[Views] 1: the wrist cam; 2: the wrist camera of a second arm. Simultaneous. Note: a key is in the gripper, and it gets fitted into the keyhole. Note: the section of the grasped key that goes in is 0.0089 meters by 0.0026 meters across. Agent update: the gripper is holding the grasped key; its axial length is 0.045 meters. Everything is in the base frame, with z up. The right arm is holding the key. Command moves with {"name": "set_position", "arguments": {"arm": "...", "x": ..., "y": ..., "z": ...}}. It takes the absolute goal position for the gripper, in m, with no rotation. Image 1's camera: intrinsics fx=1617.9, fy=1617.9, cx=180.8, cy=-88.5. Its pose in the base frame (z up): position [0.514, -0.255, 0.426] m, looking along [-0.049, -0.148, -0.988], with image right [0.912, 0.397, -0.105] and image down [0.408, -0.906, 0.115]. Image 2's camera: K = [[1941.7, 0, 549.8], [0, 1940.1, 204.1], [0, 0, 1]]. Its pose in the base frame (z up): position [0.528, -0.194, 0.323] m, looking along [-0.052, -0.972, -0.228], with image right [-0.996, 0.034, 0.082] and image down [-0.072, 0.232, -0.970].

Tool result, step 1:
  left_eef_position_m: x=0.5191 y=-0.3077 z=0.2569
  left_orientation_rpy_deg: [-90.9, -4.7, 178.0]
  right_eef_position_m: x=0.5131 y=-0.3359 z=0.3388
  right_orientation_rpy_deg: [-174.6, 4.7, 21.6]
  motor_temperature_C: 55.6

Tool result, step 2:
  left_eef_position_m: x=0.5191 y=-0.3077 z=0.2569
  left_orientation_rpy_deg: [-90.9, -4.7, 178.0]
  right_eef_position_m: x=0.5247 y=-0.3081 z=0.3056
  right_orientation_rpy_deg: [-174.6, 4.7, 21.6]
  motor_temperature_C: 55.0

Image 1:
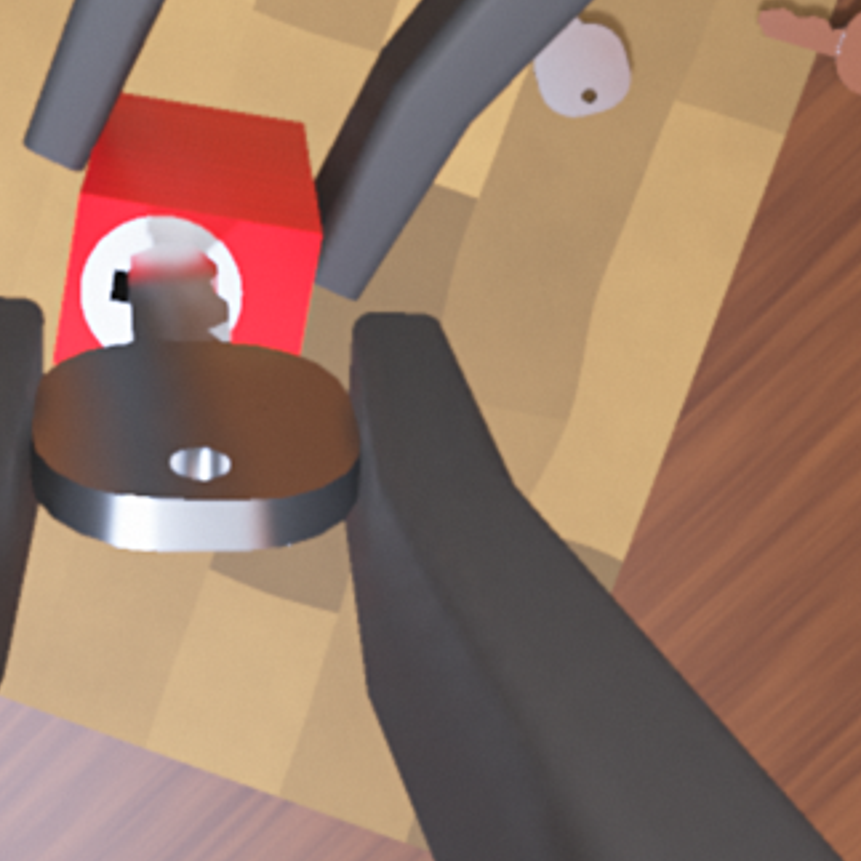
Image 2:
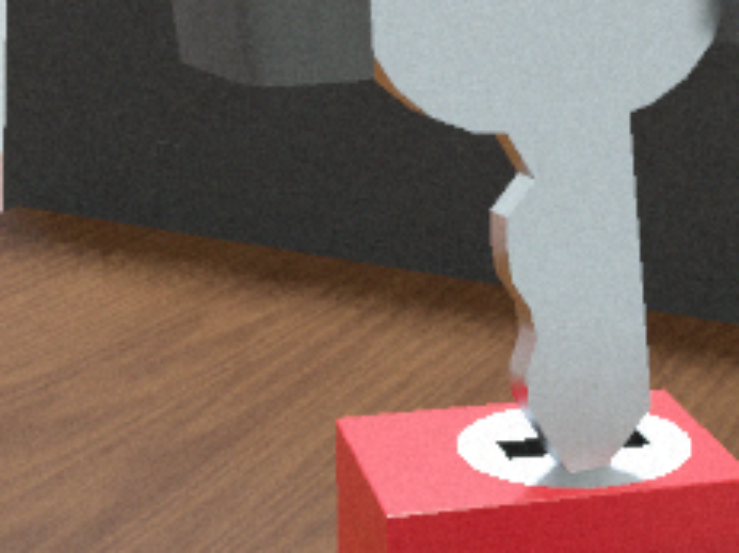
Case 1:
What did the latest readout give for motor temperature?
55.0 C
